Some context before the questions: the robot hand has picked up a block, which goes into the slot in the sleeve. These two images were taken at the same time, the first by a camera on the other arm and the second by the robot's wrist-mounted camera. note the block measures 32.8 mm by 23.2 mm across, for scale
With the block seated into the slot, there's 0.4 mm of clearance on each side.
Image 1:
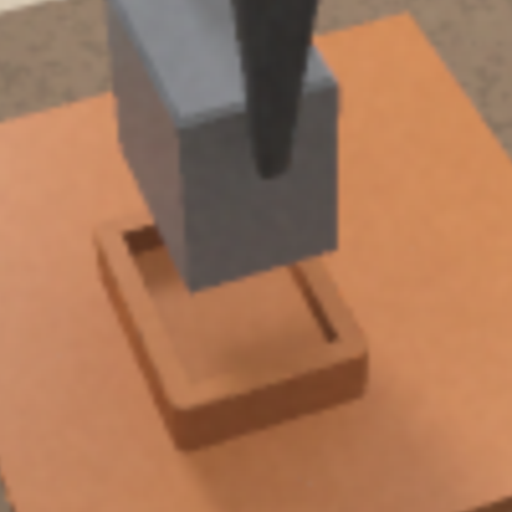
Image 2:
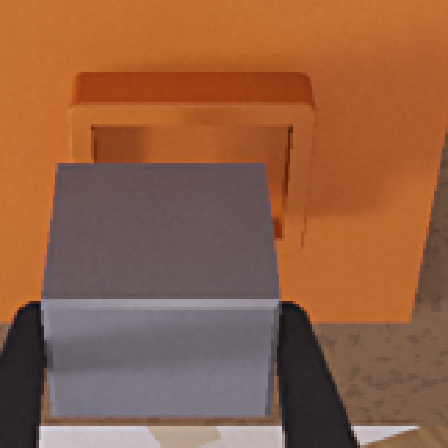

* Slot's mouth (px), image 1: (226, 284)
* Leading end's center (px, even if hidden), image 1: (225, 203)
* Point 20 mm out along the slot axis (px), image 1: (222, 194)
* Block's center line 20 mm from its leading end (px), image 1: (220, 106)
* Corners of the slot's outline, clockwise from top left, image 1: (120, 233), (259, 193), (339, 339), (190, 385)
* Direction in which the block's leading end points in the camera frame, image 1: [0.04, 0.68, 0.73]
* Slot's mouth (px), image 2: (191, 184)
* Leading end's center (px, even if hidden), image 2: (161, 218)
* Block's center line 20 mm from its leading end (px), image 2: (161, 297)
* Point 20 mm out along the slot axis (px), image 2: (193, 256)
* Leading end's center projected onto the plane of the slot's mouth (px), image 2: (161, 174)
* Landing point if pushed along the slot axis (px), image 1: (227, 258)
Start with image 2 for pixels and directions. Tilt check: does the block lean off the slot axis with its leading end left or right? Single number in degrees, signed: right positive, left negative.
0
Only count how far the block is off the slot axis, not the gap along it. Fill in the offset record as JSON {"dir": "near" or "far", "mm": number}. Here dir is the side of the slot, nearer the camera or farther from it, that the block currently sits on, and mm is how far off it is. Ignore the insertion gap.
{"dir": "near", "mm": 2.2}
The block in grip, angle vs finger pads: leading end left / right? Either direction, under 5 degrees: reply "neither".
neither
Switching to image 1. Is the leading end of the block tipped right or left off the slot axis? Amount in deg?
0 degrees
